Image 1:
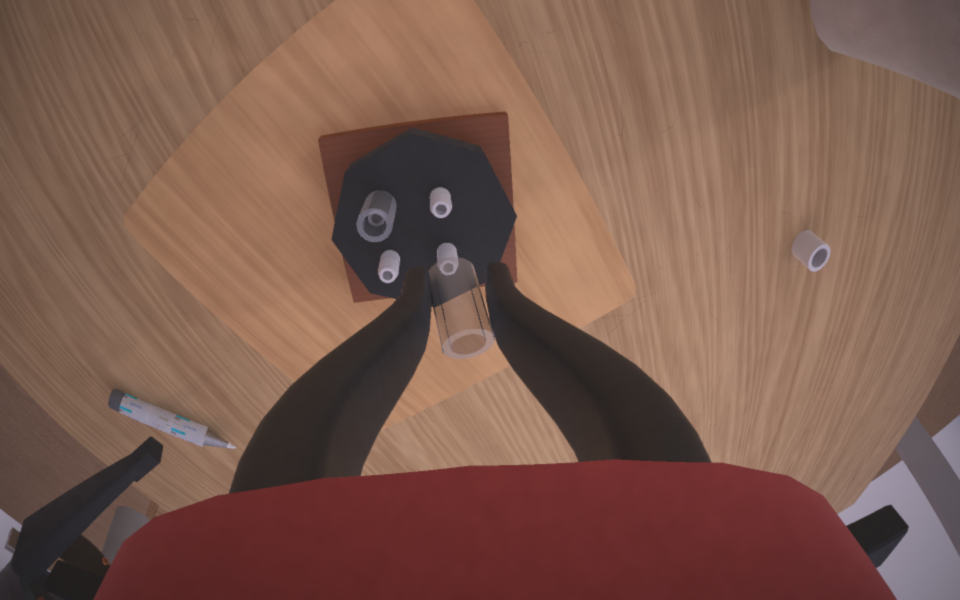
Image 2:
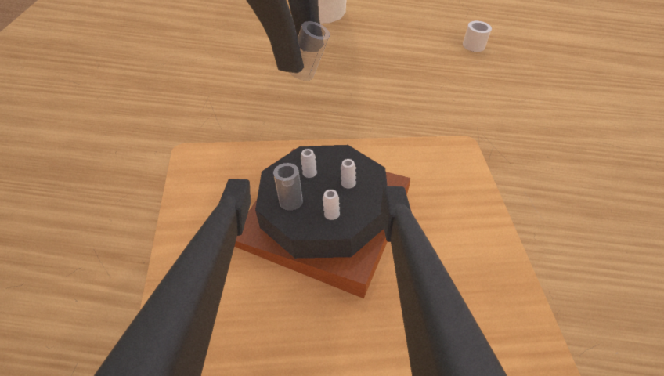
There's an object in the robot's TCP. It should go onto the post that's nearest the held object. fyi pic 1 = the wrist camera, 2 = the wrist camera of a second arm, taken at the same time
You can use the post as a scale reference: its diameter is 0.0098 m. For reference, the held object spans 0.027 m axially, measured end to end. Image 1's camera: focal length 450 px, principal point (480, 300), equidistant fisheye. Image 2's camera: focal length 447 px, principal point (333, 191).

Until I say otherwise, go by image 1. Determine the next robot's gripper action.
Tilt the object's rear end 6.2° to the left and 22.1° toward the viewer, pivoting on its leading end. Shift the object 1.2 mm to the left and 1.0 mm toward the viewer. Then push it straight on.
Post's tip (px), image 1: (441, 209)
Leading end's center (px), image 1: (450, 273)
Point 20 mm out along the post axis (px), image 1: (442, 226)
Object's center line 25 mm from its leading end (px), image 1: (467, 339)
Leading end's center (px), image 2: (300, 71)
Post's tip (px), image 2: (307, 152)
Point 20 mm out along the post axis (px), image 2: (304, 128)
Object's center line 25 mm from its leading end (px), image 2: (314, 33)
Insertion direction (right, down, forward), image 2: [0.04, 0.68, 0.73]
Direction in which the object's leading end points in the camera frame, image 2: [-0.34, 0.60, 0.72]
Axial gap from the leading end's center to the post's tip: 59.4 mm
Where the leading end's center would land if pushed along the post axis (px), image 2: (309, 152)
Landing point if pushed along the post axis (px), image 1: (444, 211)
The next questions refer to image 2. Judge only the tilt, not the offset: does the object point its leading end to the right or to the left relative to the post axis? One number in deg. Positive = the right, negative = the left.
-22.1
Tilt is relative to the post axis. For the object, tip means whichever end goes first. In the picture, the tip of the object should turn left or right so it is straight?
right
